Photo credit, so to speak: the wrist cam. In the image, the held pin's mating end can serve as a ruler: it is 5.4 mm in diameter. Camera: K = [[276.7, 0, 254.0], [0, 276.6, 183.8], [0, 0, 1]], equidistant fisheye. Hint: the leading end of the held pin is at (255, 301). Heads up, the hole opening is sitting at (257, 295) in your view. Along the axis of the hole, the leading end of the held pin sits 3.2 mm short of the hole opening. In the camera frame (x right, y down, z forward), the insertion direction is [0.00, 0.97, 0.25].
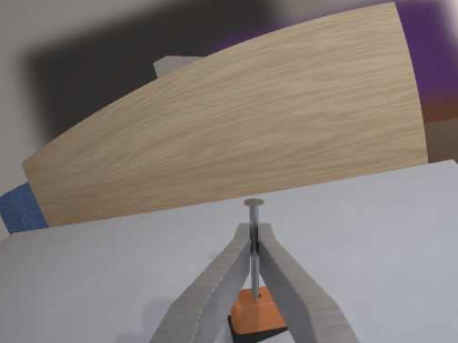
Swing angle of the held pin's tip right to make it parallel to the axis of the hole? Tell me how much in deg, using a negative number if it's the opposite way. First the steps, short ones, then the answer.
Tip at (255, 301)
50 mm back along its center line: (254, 240)
If it were straight, that would be at (255, 239)
The difference has a component of 1.1 px left
At about 1.59 px/mm, that's 1.1 / 1.59 = 0.7 mm
Its back end leans asin(0.7 / 50) = 1° that way, so its tip points right
=> -1
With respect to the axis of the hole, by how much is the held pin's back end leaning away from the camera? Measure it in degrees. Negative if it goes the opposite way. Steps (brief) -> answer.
Tip at (255, 301)
50 mm back along its center line: (254, 240)
If it were straight, that would be at (255, 239)
The difference has a component of 1.3 px towards the camera
At about 0.69 px/mm, that's 1.3 / 0.69 = 1.9 mm
Its back end leans asin(1.9 / 50) = 2° that way, so its tip points away from the camera
=> -2
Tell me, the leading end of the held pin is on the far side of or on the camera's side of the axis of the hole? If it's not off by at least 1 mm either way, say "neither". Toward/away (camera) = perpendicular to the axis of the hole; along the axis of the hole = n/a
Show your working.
Tip at (255, 301), hole at (257, 295)
Gap along the axis ≈ 3.2 mm
Pushed straight in, it lands at (255, 304)
Its miss has a component of 9.4 px towards the camera
Scale that way ≈ 0.82 px/mm
Offset = 9.4 / 0.82 = 11.5 mm
=> camera's side
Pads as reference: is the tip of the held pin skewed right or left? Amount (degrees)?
right, 1°
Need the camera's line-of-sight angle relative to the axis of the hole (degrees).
53°
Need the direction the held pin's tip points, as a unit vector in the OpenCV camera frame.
[0.01, 0.96, 0.28]
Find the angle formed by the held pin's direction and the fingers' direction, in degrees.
88°
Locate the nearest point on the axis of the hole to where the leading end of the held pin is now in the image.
(257, 292)
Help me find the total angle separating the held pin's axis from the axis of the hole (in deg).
2°
